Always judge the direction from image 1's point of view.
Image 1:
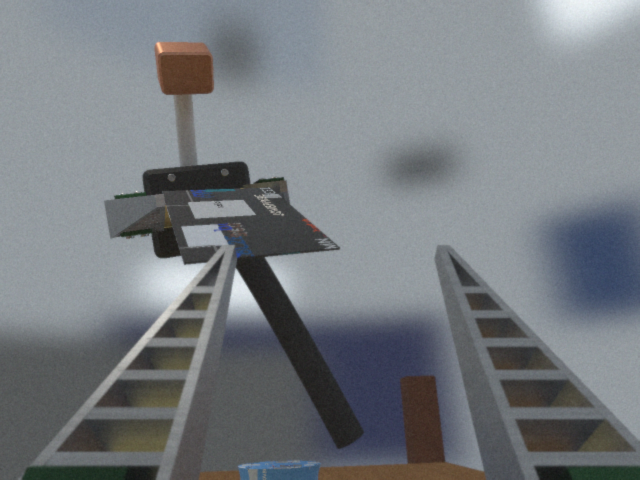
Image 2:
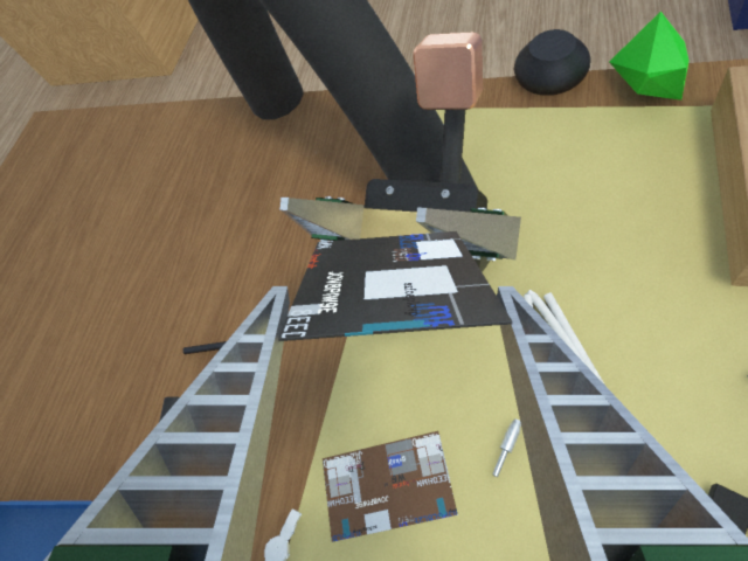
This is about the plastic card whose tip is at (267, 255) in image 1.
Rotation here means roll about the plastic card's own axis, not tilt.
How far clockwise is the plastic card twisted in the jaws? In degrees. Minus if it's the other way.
5
